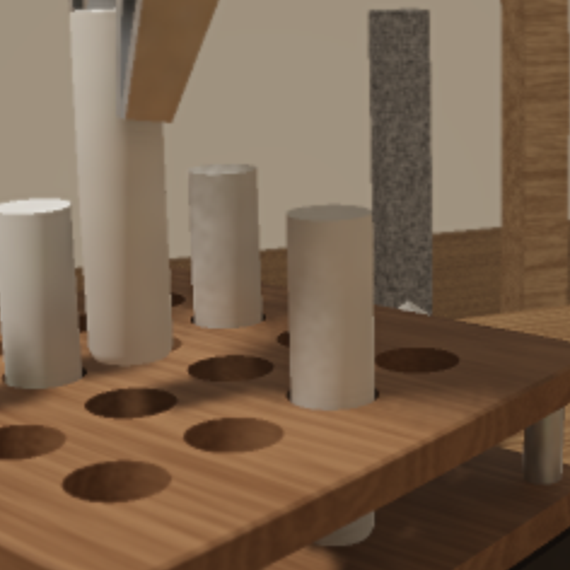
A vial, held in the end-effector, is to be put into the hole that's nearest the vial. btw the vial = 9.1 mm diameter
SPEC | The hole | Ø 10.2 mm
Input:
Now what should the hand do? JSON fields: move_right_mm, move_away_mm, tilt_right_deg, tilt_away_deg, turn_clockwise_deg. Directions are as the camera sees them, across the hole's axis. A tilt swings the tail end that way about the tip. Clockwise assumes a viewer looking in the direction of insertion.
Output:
{"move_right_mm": -0.4, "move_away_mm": 0.2, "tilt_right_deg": 0, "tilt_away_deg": 0, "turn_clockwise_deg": 0}
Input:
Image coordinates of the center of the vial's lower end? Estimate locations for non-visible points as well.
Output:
(131, 353)
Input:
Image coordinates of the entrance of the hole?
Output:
(130, 402)
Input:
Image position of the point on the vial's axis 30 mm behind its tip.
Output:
(116, 74)
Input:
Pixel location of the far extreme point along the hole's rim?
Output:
(130, 388)
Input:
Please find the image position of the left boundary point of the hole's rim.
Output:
(84, 405)
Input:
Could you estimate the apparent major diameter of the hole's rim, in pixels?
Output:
93 px
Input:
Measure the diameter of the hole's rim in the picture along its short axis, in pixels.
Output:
30 px
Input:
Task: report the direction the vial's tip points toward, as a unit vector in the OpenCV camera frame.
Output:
[0.03, 0.98, 0.22]
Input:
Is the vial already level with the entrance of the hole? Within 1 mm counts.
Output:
no
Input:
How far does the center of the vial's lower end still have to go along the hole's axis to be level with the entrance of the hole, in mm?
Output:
5.6 mm
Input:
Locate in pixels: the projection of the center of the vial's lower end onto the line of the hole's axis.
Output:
(127, 353)
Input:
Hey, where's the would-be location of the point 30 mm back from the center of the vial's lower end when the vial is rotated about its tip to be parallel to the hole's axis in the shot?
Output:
(116, 74)
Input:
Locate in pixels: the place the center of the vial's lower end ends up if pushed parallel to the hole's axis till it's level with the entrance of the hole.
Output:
(134, 403)
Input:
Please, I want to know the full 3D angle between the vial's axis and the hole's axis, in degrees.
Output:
0°
